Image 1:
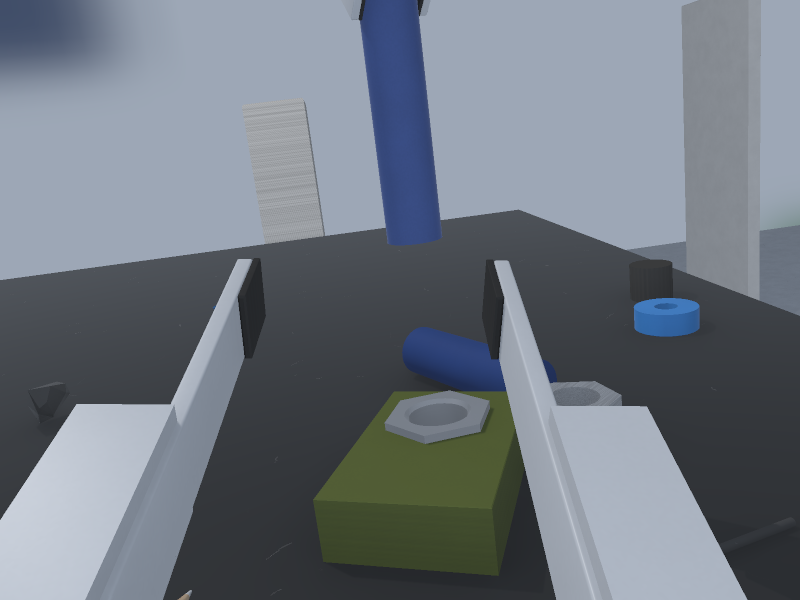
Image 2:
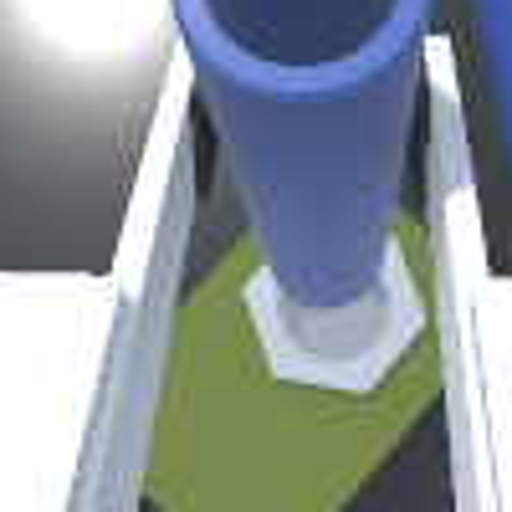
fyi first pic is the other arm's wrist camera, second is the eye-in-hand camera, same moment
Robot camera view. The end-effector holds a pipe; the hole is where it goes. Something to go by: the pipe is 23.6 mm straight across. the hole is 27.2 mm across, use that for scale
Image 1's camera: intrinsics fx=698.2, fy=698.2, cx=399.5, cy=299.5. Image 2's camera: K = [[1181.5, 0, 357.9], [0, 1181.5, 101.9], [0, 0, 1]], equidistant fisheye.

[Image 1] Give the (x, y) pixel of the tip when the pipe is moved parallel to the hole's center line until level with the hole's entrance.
[434, 411]
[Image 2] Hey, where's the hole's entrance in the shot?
[334, 305]
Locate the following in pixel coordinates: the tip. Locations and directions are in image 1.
[414, 239]
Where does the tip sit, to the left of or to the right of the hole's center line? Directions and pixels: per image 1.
left
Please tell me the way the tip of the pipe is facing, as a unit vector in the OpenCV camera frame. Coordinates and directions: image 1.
[0.12, 0.96, 0.24]
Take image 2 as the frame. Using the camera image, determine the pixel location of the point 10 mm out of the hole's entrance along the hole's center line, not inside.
[334, 300]
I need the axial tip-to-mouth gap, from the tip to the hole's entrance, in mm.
80.0
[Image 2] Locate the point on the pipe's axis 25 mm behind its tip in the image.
[323, 227]
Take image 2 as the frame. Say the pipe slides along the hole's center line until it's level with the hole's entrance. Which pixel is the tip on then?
[330, 303]
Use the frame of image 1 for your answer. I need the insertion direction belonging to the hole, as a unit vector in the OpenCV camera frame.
[0.12, 0.96, 0.24]
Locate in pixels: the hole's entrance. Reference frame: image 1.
[437, 411]
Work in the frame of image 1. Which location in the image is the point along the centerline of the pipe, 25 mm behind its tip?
[408, 181]
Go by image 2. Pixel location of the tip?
[325, 251]
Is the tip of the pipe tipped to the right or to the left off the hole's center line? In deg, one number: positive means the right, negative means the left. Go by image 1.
0
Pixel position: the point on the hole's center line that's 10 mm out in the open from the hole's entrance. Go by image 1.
[435, 391]
